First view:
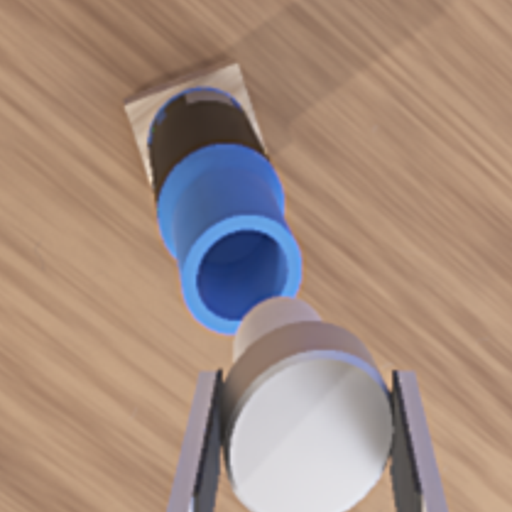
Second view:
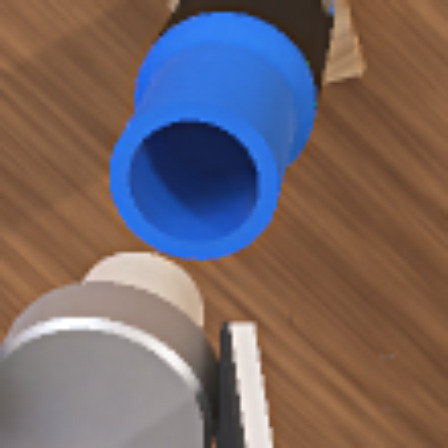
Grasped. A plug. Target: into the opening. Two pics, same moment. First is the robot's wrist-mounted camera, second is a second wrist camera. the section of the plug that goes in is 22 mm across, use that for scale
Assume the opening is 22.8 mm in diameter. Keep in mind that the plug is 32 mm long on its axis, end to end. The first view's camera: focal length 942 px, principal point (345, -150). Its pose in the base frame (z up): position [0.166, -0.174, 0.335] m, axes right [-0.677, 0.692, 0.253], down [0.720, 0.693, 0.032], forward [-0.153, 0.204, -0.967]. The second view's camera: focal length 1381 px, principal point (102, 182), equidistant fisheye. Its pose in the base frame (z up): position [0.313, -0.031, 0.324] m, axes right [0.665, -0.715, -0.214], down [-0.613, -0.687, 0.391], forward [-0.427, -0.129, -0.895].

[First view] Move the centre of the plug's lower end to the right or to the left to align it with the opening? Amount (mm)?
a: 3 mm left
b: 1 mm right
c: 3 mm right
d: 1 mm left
a

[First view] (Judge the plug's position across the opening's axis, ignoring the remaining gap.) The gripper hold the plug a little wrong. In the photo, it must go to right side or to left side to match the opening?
Left side

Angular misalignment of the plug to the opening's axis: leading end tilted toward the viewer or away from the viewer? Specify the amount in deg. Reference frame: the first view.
0.0 deg

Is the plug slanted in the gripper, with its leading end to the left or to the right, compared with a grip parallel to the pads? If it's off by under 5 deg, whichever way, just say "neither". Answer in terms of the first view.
Left

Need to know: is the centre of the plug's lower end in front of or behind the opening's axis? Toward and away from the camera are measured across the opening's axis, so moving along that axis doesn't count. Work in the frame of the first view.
In front

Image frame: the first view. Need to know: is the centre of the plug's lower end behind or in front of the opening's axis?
In front
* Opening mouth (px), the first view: (242, 275)
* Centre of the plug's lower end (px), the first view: (279, 341)
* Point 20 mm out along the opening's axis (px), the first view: (256, 316)
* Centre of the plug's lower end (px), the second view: (141, 308)
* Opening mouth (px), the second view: (193, 182)
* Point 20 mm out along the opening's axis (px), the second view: (173, 231)
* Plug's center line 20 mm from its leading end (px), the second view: (113, 377)
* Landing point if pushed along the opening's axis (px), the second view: (183, 203)
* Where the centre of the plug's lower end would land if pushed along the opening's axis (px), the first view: (250, 257)
